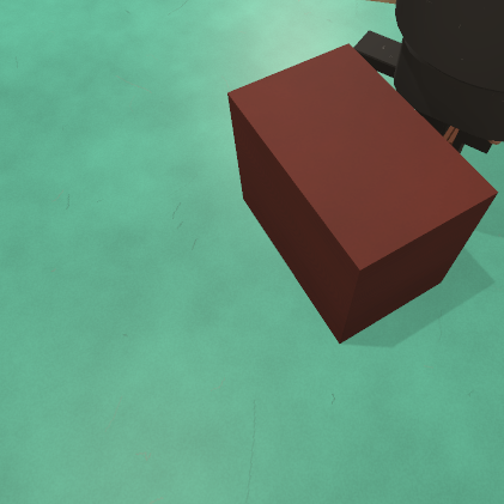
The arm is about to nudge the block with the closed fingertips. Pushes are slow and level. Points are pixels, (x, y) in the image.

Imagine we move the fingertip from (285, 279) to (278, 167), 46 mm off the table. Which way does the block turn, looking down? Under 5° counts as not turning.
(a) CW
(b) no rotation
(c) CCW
a

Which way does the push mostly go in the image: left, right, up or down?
up
